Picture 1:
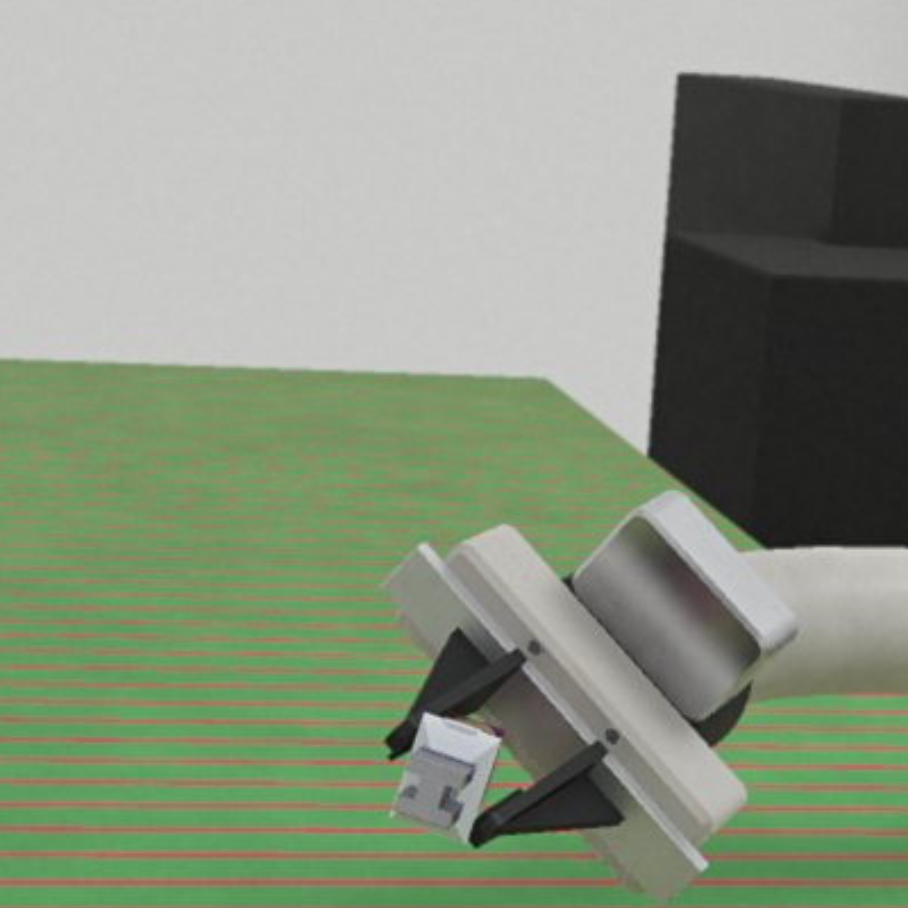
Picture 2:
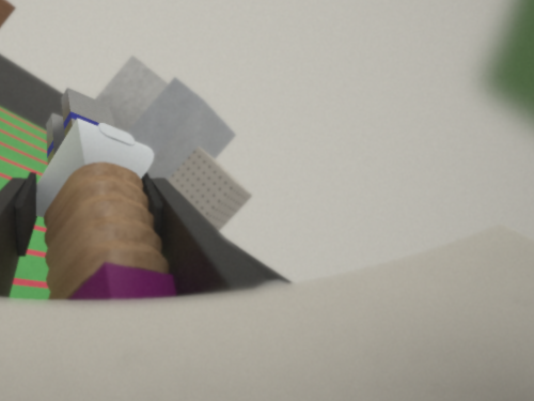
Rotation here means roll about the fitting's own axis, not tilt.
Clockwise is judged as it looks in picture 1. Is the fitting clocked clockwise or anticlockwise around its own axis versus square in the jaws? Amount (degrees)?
29° anticlockwise
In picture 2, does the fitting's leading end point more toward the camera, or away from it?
Away
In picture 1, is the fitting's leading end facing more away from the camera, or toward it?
Toward
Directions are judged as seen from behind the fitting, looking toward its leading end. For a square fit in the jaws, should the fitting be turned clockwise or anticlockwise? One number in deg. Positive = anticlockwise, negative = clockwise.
+29
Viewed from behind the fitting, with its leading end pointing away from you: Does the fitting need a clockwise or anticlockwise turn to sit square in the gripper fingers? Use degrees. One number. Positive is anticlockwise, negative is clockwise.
+29
